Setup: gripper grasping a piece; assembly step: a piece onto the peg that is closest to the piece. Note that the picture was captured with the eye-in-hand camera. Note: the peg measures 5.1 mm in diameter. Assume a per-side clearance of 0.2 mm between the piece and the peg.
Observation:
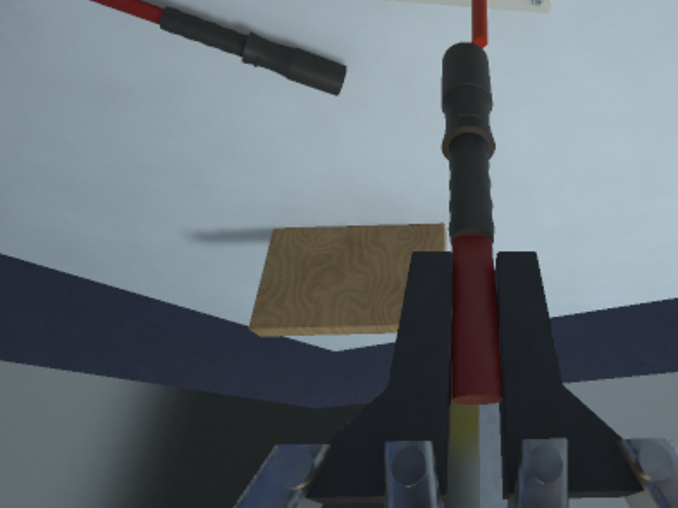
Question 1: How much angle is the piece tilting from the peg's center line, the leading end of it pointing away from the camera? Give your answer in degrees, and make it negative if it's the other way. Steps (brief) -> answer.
If it were straight, the piece would be seen about 43° from end-on
It's seen about 31° from end-on
Its rear end leans 43 - 31 = 12° toward the camera, so its leading end points away from the camera
Answer: 12
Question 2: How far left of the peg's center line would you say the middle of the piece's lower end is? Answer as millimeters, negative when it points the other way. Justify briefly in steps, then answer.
Leading end at x=465, y=62, peg at x=480, y=43
Gap along the axis ≈ 8.4 mm
Pushed straight on, it lands at x=465, y=43
Its miss has a component of 14.5 px left
Scale that way ≈ 3.23 px/mm
Offset = 14.5 / 3.23 = 4.5 mm
Answer: 4.5
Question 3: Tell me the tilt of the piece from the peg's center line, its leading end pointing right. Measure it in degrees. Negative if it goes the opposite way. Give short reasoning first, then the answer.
Leading end at x=465, y=62
50 mm back along its center line: x=469, y=181
If it were straight, that would be at x=464, y=207
The difference has a component of 5.9 px right
At about 4.28 px/mm, that's 5.9 / 4.28 = 1.4 mm
Its rear end leans asin(1.4 / 50) = 2° that way, so its leading end points left
Answer: -2
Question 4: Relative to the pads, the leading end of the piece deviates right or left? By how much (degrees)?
left, 1°
